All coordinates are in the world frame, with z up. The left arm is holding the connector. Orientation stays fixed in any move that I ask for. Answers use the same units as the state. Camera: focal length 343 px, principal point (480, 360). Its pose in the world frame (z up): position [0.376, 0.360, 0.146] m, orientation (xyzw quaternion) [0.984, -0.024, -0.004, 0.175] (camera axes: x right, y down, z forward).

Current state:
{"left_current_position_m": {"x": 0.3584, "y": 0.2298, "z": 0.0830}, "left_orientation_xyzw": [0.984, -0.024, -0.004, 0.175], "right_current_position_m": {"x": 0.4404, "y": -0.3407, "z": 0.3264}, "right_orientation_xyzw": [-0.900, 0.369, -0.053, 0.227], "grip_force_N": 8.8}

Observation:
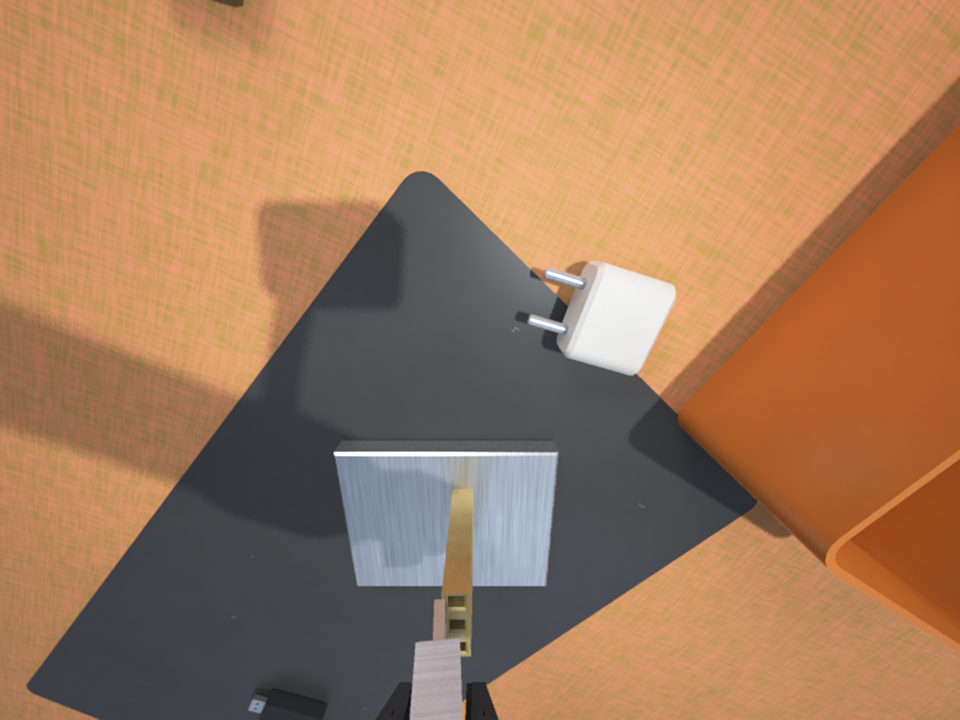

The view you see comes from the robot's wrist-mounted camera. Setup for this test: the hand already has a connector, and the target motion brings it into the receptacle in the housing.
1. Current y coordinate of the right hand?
-0.3407 m

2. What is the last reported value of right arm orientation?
[-0.900, 0.369, -0.053, 0.227]

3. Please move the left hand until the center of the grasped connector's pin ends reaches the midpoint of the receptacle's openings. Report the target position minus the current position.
{"x": 0.0055, "y": -0.0009, "z": -0.0005}

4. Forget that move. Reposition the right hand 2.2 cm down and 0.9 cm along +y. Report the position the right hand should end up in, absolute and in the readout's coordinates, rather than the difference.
{"x": 0.4404, "y": -0.3317, "z": 0.3044}
